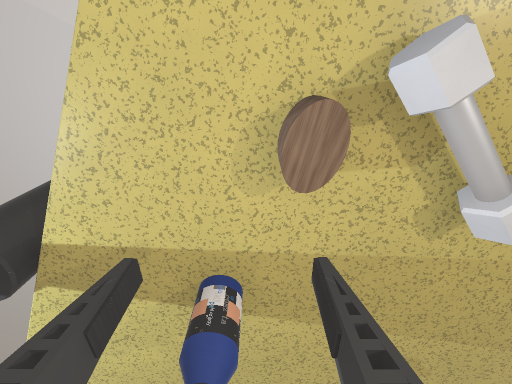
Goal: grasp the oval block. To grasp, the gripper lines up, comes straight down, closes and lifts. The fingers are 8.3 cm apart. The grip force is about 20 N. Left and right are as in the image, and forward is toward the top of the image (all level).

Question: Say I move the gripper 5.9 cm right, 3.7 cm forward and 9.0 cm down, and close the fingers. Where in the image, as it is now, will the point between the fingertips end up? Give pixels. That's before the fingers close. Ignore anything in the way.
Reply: [316, 145]

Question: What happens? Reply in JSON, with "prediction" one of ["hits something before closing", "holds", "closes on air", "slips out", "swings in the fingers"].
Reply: {"prediction": "holds"}

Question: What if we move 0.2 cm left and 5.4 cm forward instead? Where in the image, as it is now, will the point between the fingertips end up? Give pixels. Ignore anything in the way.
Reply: [214, 161]

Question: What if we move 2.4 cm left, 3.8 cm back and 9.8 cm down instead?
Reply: [214, 224]
